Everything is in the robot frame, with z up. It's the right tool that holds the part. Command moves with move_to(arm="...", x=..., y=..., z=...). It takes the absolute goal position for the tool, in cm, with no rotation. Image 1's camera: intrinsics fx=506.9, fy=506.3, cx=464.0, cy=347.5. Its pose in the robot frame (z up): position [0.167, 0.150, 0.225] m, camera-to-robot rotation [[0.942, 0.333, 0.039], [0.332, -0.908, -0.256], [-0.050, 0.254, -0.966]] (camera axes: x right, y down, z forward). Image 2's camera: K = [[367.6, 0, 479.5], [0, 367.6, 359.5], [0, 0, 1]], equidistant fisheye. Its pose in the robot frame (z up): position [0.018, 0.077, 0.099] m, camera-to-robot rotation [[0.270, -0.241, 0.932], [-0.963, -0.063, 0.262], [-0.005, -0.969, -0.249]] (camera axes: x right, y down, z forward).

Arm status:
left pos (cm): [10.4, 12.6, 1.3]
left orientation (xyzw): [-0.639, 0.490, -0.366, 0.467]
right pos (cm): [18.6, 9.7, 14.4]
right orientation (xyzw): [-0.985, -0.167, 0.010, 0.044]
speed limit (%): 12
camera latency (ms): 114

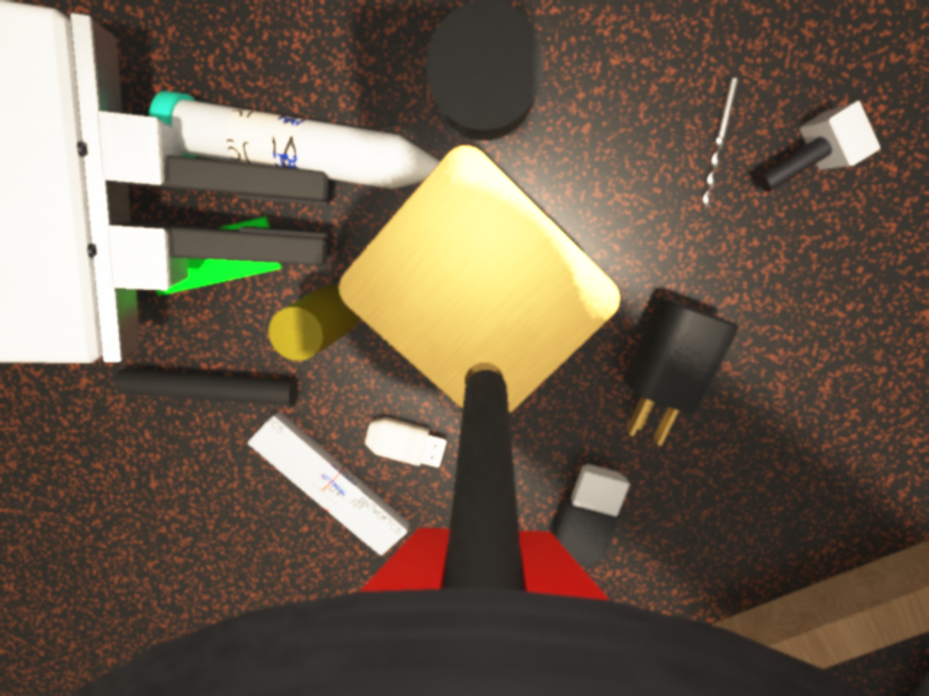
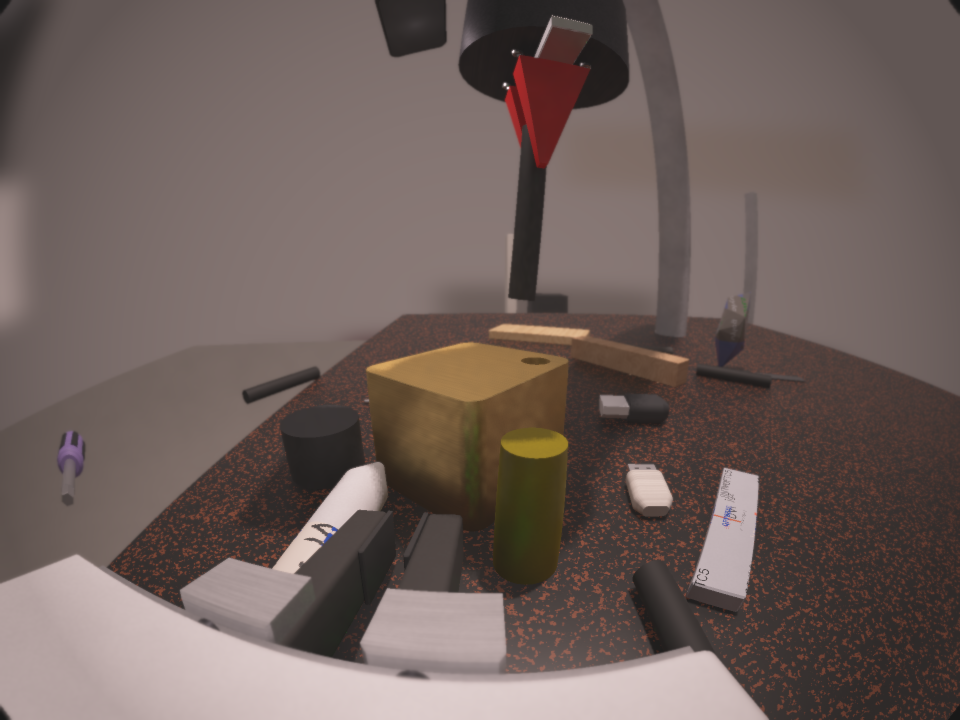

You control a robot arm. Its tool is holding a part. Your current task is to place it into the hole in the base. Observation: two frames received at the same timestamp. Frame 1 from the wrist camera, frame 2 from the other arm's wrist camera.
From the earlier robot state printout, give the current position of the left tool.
[10.4, 12.6, 1.3]
